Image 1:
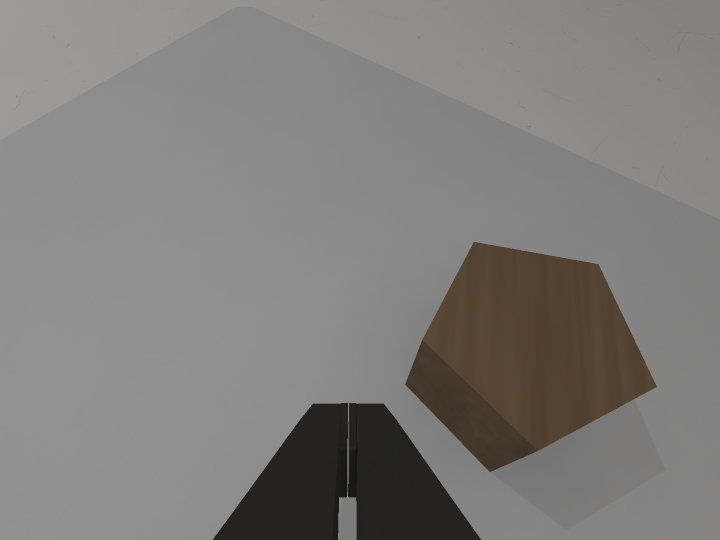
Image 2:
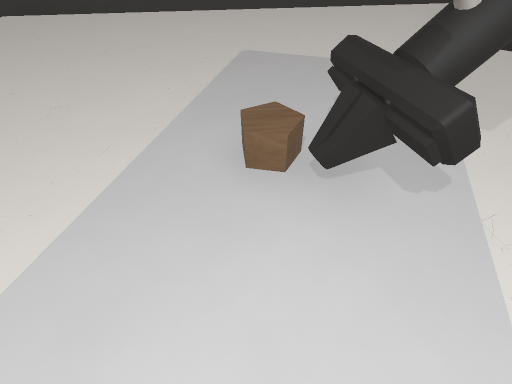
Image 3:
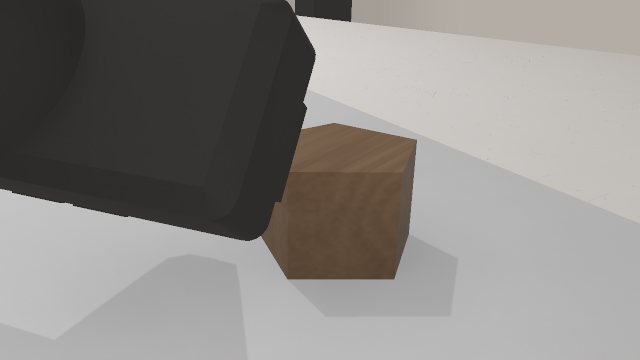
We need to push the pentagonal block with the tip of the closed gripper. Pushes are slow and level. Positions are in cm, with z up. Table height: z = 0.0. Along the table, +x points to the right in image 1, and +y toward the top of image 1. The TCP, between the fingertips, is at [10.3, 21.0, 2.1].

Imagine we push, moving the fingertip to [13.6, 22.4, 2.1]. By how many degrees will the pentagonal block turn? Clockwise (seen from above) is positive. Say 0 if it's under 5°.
0

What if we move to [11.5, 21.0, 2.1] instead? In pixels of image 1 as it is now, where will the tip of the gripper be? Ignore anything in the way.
[397, 425]

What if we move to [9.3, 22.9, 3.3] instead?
[306, 327]

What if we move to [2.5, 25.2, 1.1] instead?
[92, 284]

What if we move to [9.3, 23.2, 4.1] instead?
[302, 301]
